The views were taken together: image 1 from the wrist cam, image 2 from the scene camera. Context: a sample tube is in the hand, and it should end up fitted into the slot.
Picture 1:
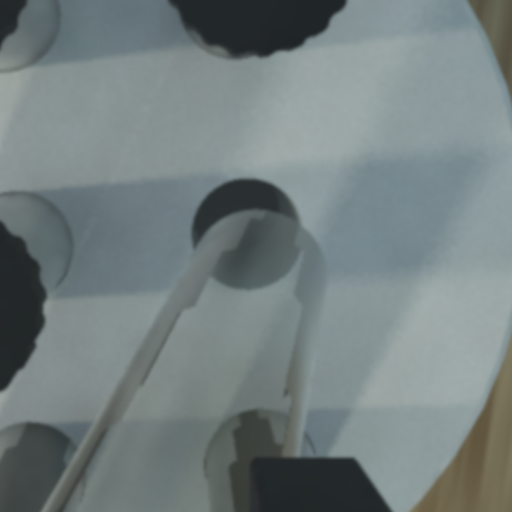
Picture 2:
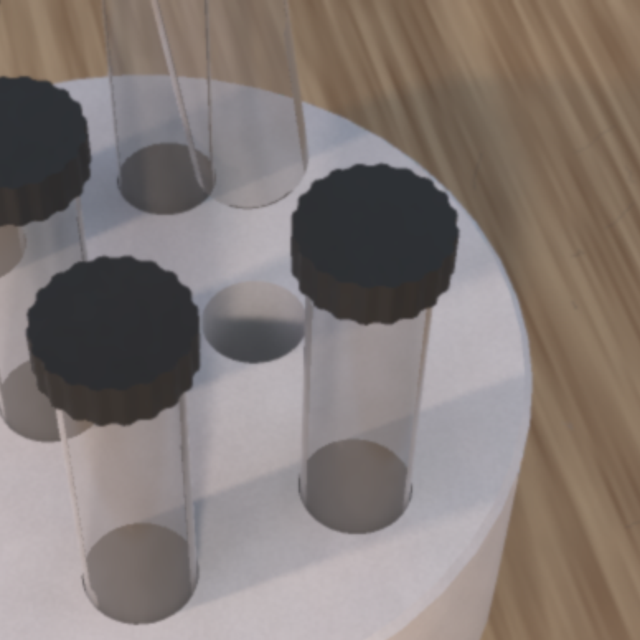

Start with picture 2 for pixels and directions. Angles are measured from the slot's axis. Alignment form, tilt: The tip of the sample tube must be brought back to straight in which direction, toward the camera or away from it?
The tip must be brought back 12° toward the camera.

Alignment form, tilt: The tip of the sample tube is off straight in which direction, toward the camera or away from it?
The tip is off straight by 12° away from the camera.

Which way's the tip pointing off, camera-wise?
Away from the camera.

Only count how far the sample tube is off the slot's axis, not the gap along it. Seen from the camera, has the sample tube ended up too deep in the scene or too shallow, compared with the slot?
Too shallow

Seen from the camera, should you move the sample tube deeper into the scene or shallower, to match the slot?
Deeper

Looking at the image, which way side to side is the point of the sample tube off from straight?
Right
